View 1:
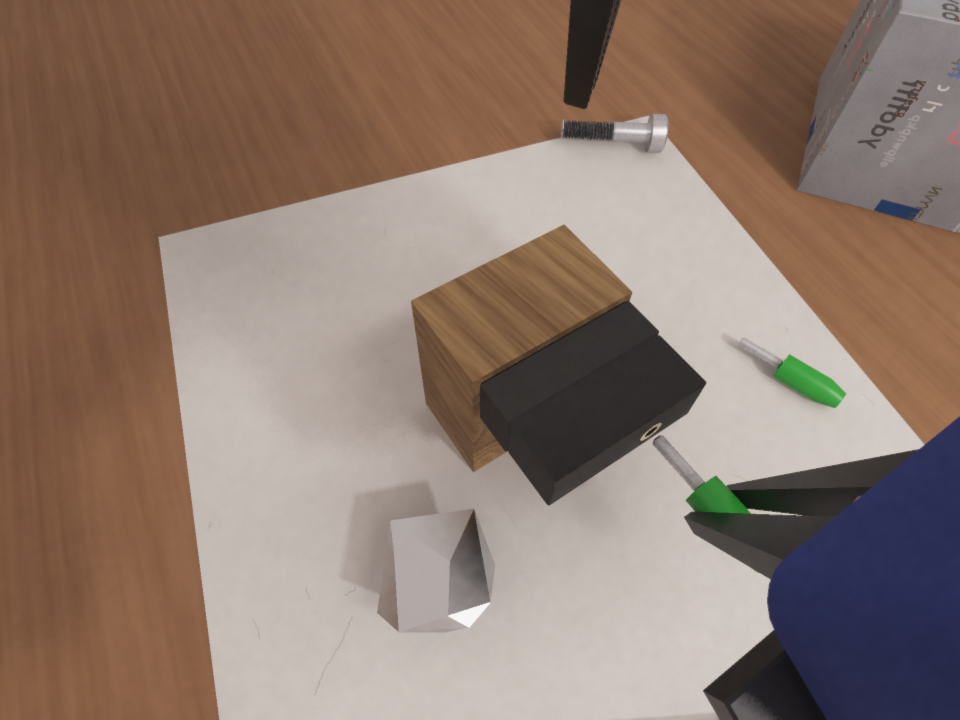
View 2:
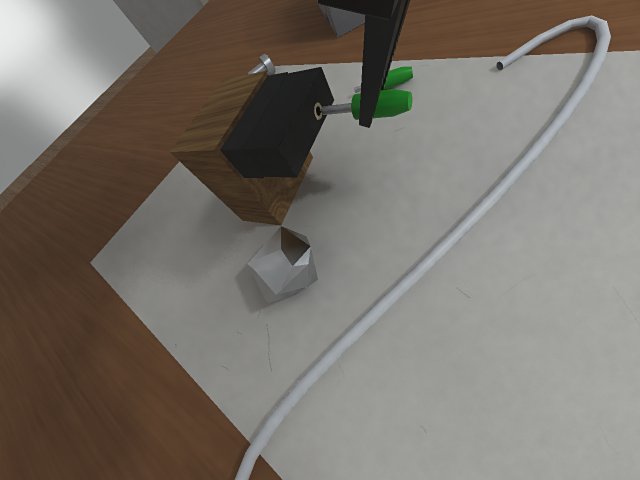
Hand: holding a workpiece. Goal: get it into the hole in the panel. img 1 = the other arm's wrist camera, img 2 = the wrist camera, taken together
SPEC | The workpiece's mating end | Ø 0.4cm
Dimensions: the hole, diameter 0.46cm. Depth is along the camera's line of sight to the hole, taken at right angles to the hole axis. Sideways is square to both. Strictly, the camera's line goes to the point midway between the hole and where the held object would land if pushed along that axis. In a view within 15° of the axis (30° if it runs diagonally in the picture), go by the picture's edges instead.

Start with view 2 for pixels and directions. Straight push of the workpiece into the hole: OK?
Yes. It's lined up and straight, so guide it straight in.
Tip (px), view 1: (656, 438)
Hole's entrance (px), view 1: (651, 431)
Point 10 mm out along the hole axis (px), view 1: (674, 458)
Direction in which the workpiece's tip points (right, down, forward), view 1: [-0.55, -0.70, 0.45]
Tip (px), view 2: (322, 110)
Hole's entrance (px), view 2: (318, 111)
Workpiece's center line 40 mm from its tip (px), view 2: (403, 101)
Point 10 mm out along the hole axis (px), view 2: (336, 109)
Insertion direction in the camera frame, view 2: [-0.86, -0.12, 0.50]
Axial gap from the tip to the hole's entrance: 2.5 mm
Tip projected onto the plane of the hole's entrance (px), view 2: (318, 111)
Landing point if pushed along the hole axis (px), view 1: (650, 431)
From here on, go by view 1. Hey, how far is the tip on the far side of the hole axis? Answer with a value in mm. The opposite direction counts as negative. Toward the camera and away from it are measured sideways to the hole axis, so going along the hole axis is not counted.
-0.1
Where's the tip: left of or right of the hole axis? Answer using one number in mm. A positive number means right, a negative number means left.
-0.1
